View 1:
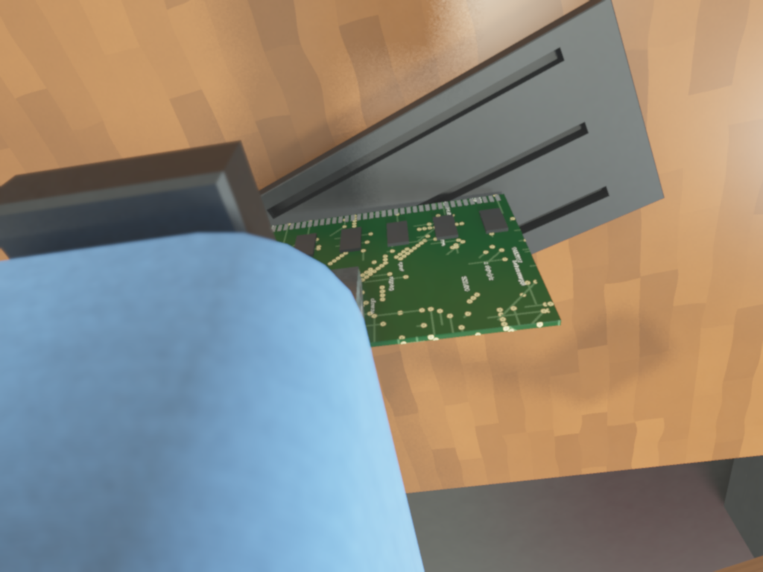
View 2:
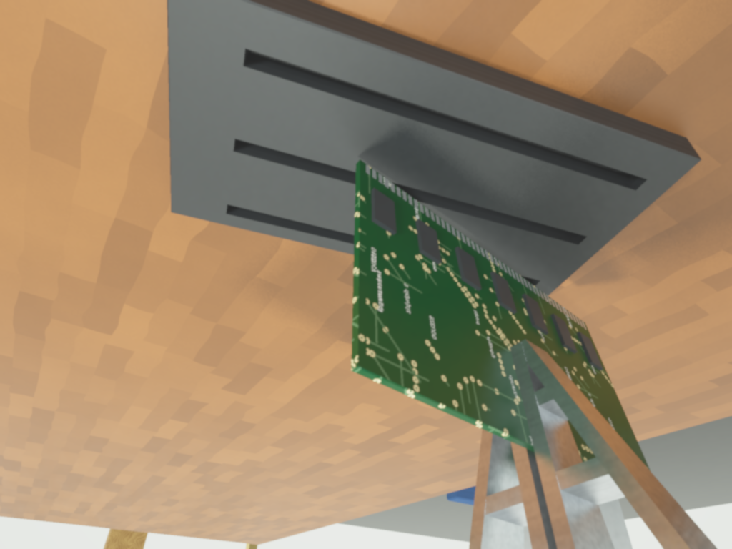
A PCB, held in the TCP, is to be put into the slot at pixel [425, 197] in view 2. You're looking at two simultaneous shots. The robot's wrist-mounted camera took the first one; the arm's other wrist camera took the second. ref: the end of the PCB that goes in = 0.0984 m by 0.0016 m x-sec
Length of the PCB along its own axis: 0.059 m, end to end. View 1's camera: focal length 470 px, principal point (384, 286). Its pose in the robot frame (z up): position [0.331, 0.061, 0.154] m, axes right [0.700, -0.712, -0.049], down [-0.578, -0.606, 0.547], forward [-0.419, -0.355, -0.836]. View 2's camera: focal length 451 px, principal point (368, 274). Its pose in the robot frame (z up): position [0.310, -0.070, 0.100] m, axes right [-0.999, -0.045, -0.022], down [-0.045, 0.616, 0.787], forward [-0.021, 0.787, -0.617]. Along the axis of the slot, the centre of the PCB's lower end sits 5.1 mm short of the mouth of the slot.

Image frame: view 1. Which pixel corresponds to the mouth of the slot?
(433, 203)

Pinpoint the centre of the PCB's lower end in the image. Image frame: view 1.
(351, 216)

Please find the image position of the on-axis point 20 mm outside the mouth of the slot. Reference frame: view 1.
(435, 230)

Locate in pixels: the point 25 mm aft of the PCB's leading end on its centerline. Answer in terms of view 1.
(347, 262)

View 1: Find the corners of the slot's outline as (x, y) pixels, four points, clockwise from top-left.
(305, 260), (583, 122), (587, 134), (311, 268)

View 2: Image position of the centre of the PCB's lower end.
(489, 256)

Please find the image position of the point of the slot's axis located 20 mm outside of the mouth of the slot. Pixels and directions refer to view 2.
(430, 254)

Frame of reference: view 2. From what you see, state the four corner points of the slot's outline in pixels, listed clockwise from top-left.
(236, 139), (585, 236), (577, 244), (235, 151)

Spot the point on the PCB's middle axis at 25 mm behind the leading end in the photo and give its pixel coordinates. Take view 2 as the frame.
(509, 323)

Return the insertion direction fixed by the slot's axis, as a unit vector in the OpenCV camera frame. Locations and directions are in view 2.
[0.02, -0.79, 0.62]

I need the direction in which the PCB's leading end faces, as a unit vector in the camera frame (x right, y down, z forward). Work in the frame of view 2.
[-0.01, -0.71, 0.71]

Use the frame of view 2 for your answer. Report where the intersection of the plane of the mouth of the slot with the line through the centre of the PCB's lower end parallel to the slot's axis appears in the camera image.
(487, 243)

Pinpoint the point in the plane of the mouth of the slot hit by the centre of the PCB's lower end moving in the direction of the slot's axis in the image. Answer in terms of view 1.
(352, 210)

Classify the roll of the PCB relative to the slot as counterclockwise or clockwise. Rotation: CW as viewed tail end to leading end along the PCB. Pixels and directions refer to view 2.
clockwise

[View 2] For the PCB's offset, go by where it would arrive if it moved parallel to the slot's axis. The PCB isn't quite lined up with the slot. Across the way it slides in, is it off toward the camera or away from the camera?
away

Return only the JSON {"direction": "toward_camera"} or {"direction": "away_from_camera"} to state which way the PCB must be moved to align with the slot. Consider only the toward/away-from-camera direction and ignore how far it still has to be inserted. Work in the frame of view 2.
{"direction": "toward_camera"}

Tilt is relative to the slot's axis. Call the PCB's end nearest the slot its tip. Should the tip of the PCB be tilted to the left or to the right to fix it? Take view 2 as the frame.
The tip should be tilted to the right.

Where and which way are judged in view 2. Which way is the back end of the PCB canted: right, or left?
It's canted right.

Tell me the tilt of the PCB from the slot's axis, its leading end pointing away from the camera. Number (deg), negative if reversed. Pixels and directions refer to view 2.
6.1

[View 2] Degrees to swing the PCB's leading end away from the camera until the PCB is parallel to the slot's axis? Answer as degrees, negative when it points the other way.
-6.1
